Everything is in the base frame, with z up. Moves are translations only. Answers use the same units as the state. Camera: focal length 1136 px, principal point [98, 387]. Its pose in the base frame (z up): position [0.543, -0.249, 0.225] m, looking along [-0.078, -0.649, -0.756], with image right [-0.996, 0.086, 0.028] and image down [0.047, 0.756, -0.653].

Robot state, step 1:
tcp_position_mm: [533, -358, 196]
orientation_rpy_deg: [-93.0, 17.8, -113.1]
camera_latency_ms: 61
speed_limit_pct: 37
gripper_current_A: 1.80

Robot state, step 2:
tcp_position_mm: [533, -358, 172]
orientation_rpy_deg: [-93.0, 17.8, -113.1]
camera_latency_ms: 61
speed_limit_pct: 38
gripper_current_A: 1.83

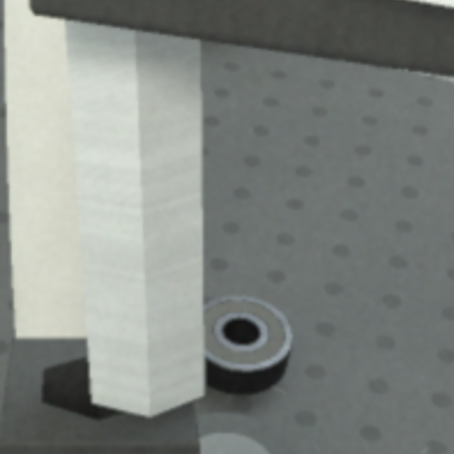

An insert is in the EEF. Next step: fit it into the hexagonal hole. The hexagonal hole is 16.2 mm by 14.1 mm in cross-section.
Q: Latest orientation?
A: [-93.0, 17.8, -113.1]

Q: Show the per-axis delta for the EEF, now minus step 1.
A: [0, 0, -24]
